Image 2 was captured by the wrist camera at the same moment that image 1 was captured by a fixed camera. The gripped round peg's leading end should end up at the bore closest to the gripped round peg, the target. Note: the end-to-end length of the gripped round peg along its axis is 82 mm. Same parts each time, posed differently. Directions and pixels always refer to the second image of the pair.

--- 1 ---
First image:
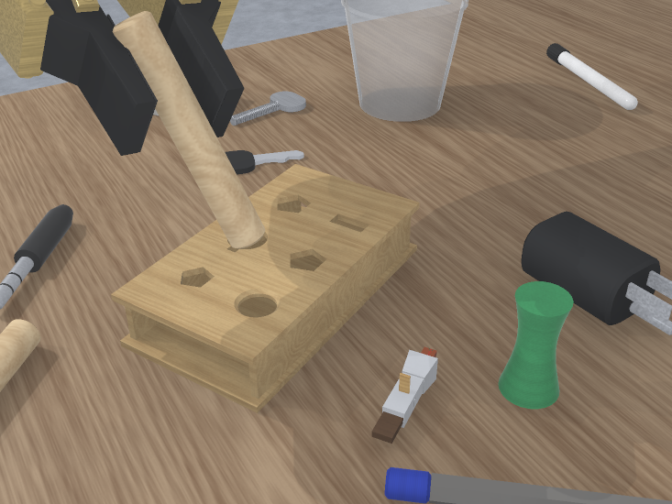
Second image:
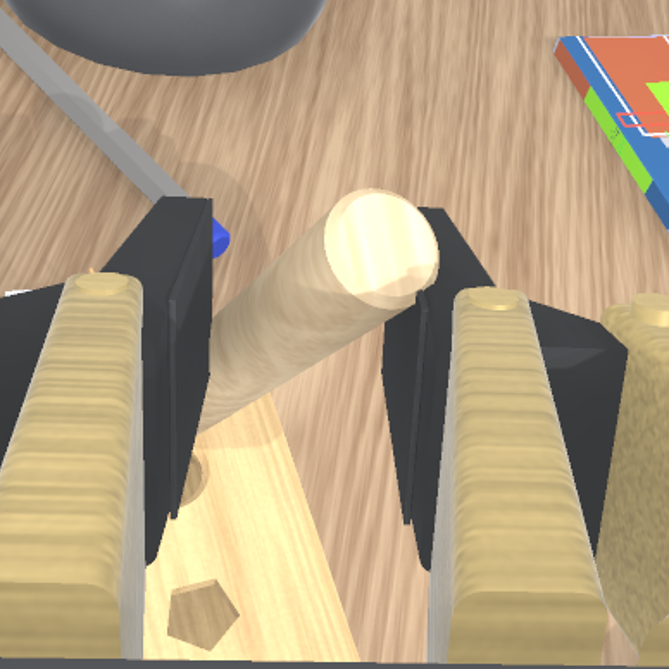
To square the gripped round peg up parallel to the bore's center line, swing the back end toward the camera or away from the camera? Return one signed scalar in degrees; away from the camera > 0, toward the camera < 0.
20
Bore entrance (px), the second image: (165, 470)
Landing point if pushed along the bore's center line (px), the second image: (164, 480)
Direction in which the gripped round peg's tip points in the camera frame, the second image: [-0.43, 0.33, 0.84]

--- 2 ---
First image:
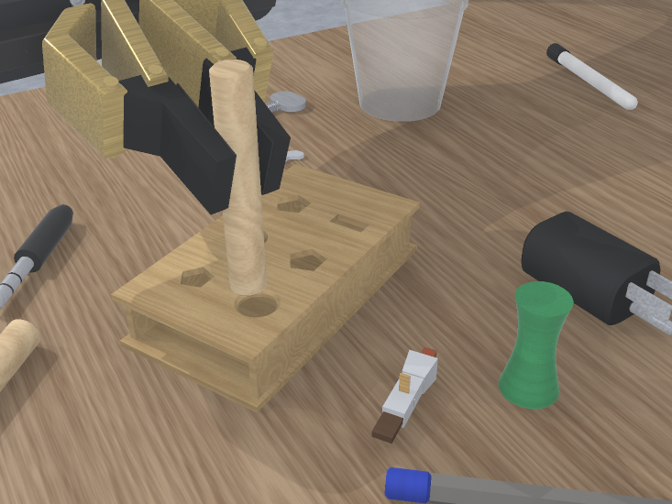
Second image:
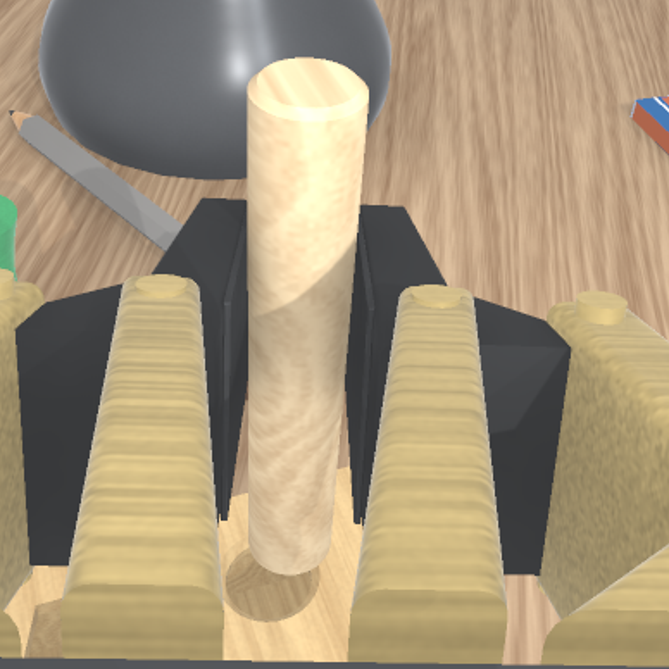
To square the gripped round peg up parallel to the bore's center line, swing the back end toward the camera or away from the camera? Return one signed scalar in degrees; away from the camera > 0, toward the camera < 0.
0
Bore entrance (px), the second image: (268, 575)
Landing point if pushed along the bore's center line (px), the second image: (288, 574)
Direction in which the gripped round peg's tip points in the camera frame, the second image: [-0.07, 0.78, 0.62]

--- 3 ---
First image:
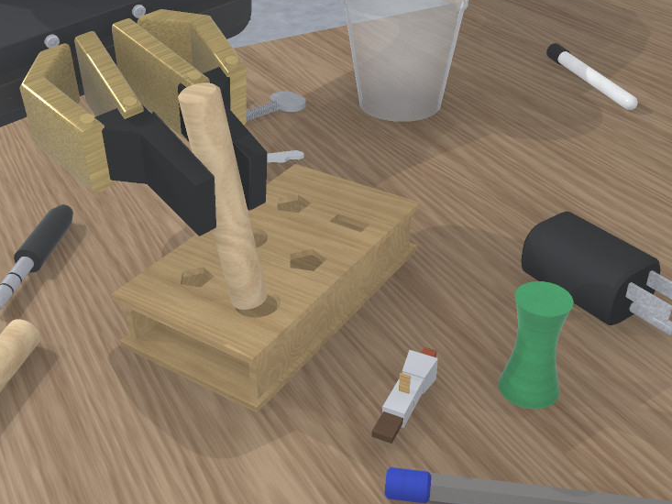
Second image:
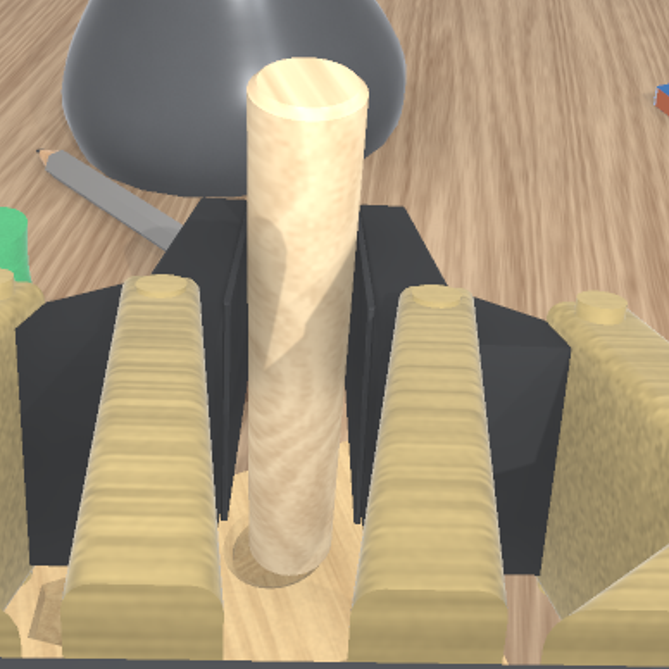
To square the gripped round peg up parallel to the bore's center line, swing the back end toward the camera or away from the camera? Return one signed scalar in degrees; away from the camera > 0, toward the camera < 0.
5
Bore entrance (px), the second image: (275, 544)
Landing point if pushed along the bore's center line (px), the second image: (290, 549)
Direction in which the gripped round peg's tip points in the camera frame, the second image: [-0.07, 0.78, 0.62]

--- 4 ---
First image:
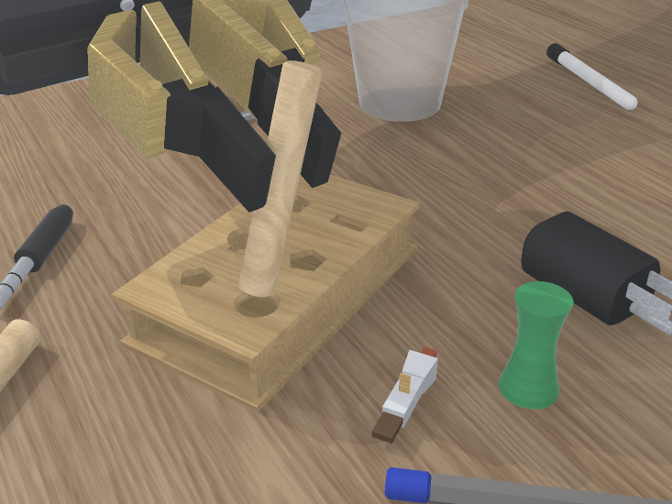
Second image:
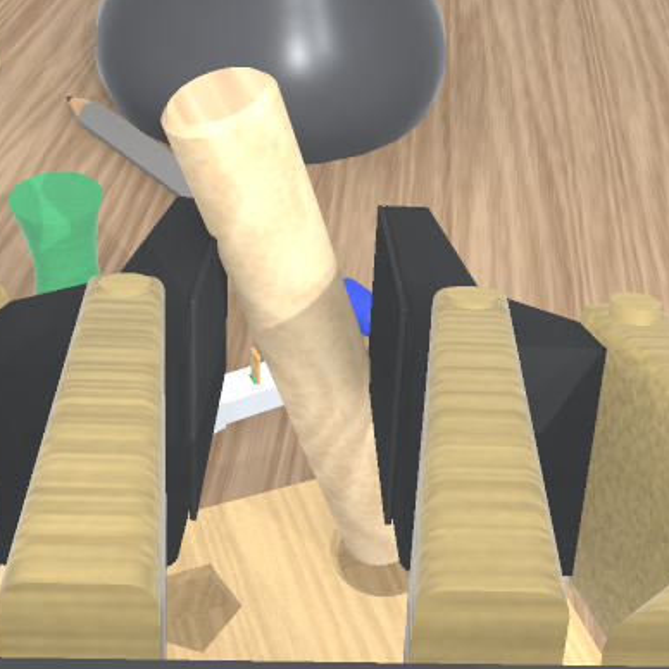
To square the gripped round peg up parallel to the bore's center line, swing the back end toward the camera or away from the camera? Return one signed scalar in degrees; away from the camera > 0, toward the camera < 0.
4
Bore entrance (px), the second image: (381, 550)
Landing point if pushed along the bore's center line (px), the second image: (381, 551)
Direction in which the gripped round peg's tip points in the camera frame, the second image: [0.23, 0.75, 0.62]

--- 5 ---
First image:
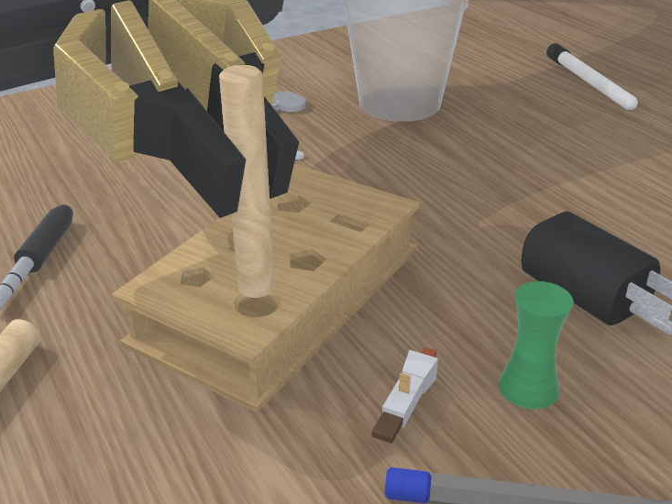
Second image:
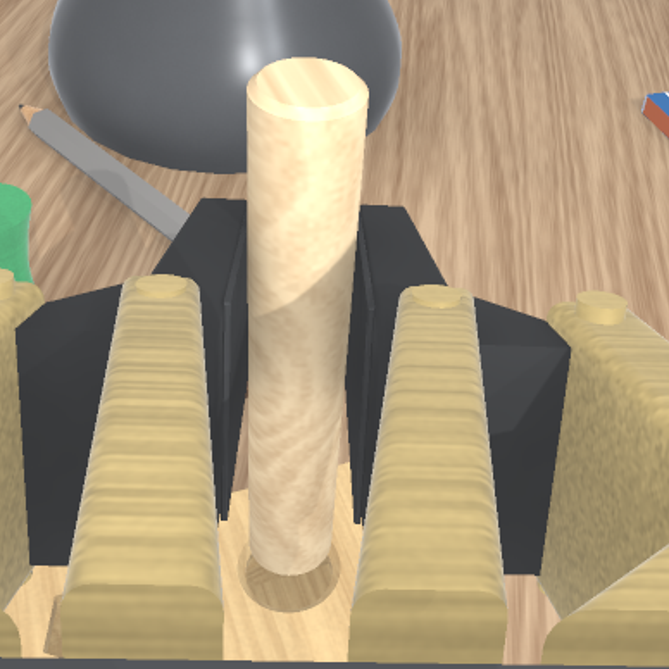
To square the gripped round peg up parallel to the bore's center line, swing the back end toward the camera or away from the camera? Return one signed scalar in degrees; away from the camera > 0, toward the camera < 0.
0
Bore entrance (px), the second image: (289, 565)
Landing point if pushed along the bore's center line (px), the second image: (289, 565)
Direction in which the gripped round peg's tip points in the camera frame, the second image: [-0.07, 0.78, 0.62]

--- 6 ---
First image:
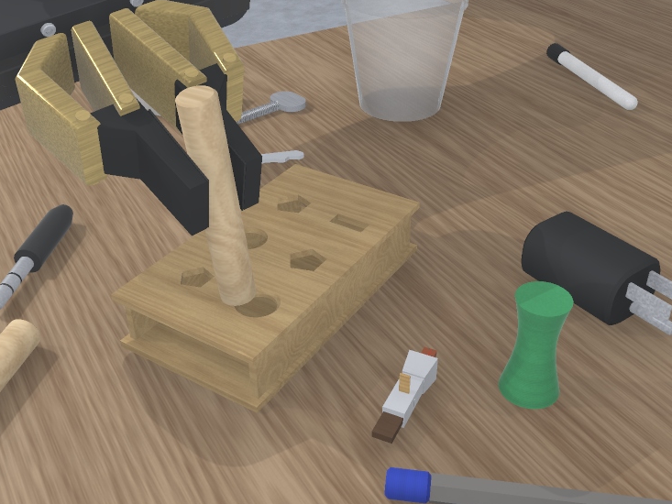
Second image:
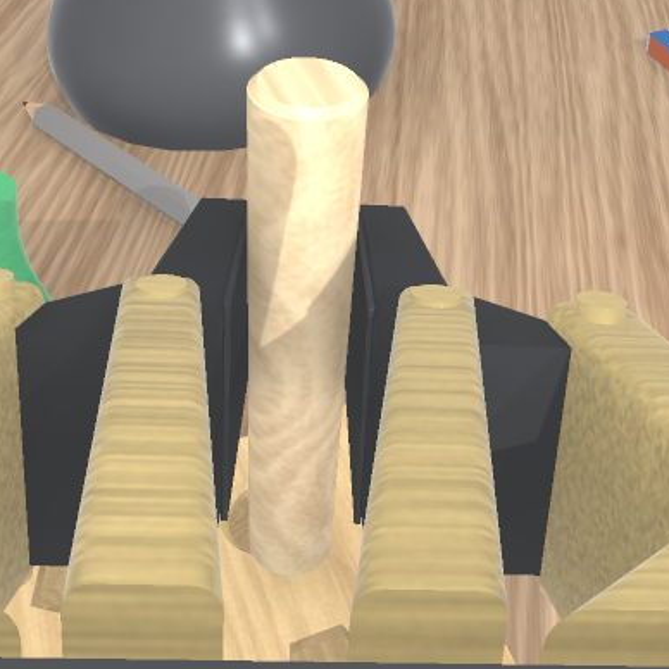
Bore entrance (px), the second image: (270, 511)
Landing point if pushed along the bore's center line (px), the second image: (290, 545)
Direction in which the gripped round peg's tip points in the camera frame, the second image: [-0.07, 0.78, 0.62]
